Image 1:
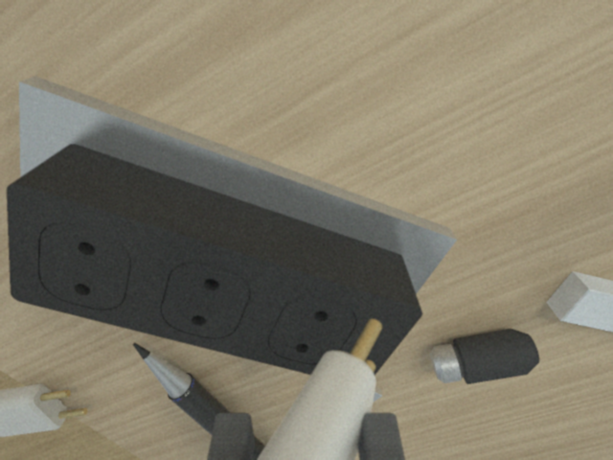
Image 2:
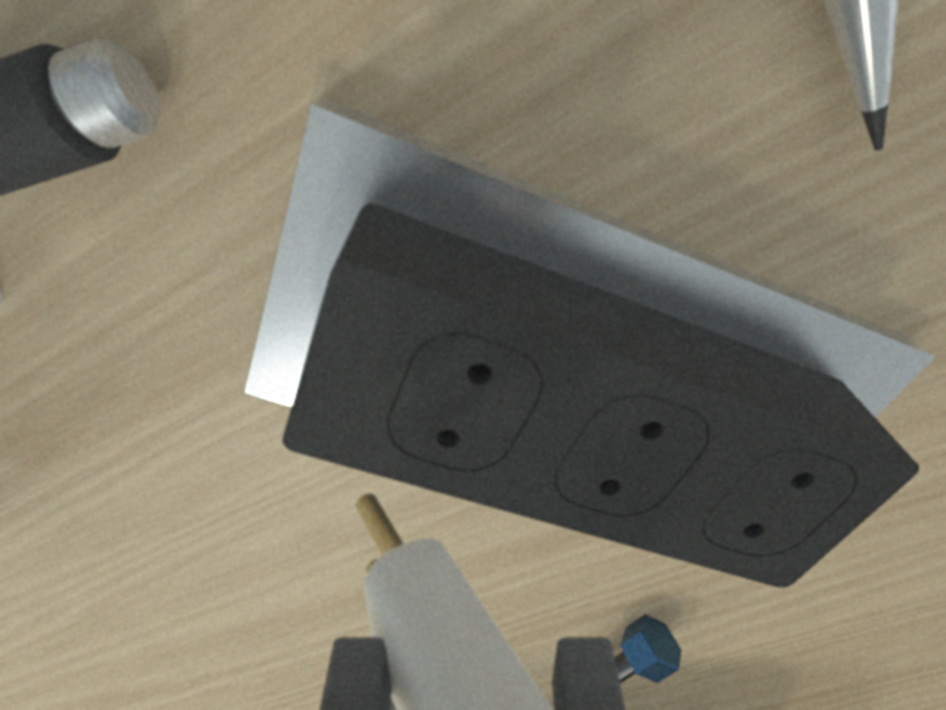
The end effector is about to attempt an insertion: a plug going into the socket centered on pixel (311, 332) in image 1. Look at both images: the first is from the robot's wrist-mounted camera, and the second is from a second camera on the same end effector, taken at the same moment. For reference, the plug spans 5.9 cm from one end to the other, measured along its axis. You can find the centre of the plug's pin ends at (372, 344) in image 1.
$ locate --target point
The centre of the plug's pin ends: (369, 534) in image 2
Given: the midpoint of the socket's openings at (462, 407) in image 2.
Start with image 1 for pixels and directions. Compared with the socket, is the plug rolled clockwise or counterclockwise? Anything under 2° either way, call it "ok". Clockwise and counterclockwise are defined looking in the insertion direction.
counterclockwise
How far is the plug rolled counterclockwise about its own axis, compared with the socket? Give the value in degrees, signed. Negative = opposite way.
+22
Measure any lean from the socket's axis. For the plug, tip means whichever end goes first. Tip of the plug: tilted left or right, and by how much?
Right by 30°
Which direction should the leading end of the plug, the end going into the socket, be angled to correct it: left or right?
left
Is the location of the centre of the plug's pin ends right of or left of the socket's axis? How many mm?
20.6 mm right
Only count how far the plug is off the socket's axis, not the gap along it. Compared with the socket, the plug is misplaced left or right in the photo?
Right
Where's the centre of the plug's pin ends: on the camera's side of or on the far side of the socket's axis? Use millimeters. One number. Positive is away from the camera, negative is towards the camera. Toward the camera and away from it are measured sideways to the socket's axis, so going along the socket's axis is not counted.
-14.7
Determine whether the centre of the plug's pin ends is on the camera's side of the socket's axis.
yes
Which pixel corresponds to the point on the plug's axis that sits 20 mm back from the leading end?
(345, 396)
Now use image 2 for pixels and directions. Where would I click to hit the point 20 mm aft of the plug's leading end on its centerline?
(411, 610)
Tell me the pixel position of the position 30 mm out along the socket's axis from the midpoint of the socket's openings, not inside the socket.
(460, 514)
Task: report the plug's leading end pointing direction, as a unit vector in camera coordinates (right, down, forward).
[-0.50, -0.46, 0.74]
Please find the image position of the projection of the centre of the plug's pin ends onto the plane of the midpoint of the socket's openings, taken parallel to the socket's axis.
(382, 465)
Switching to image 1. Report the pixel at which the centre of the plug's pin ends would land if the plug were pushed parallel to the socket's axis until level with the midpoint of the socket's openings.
(364, 300)
